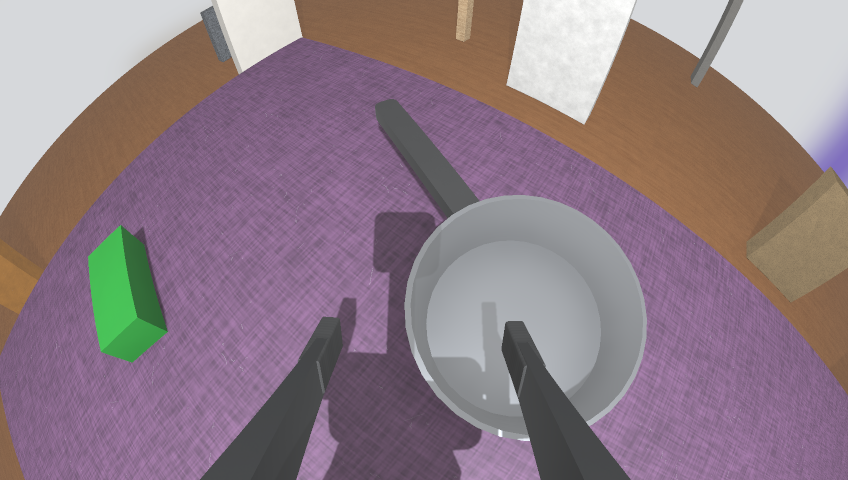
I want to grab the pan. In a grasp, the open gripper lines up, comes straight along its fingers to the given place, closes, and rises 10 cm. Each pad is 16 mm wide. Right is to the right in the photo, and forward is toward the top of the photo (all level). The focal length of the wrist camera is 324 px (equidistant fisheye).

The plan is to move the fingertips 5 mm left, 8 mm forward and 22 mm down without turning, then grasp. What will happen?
It swings in the fingers, since they grip too far from its center of mass.
